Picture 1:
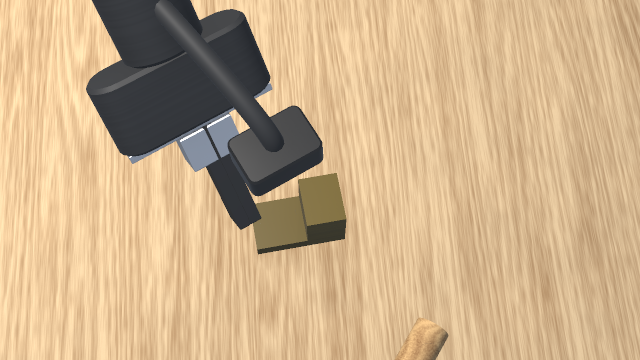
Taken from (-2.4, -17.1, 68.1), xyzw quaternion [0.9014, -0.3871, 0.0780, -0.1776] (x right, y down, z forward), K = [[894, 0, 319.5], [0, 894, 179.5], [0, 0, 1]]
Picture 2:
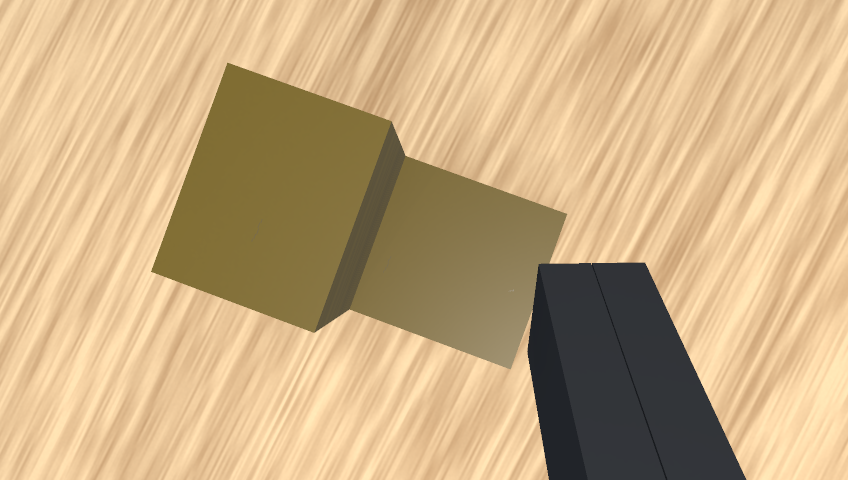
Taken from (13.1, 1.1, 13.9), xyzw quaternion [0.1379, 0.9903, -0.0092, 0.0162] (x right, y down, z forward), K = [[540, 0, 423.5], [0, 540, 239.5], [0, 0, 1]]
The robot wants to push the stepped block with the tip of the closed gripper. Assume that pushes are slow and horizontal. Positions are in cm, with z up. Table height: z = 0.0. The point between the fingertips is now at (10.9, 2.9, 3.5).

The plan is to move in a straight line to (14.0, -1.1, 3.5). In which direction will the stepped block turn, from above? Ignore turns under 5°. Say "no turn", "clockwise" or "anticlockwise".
anticlockwise
